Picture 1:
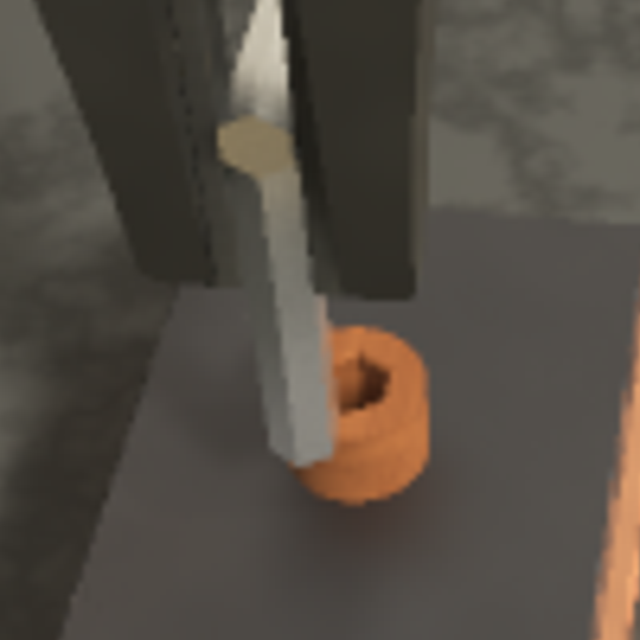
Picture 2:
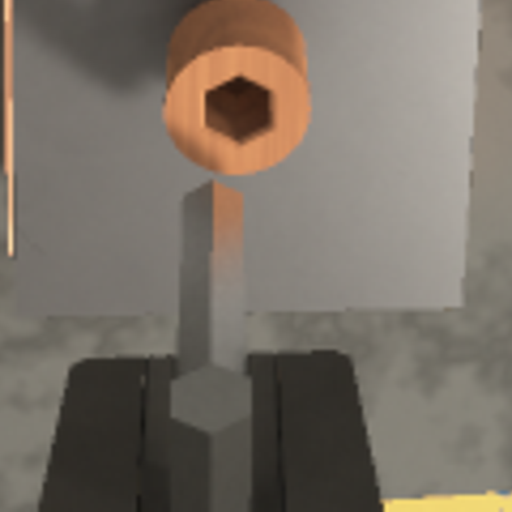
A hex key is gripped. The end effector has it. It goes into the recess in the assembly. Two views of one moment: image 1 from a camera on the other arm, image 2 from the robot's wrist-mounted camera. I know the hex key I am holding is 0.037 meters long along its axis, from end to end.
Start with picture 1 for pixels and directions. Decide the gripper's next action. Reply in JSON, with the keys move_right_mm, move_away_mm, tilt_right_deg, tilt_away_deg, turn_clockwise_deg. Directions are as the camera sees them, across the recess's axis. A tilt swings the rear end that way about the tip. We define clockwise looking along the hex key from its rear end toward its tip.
{"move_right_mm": 4.2, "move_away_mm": 7.3, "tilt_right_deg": 0, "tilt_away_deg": 0, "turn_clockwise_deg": 1}
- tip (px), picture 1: (305, 441)
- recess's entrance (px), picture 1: (350, 381)
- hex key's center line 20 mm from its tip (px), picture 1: (283, 265)
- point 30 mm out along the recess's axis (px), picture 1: (322, 107)
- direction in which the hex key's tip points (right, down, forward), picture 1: [0.06, 0.69, 0.72]
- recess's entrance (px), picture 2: (237, 110)
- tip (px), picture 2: (212, 207)
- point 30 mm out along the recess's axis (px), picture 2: (242, 376)
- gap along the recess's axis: 1.6 mm
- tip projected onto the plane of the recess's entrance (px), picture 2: (212, 195)
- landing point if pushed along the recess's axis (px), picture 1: (307, 454)
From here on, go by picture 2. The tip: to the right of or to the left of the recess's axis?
left
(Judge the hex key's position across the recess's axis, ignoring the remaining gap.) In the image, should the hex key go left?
No
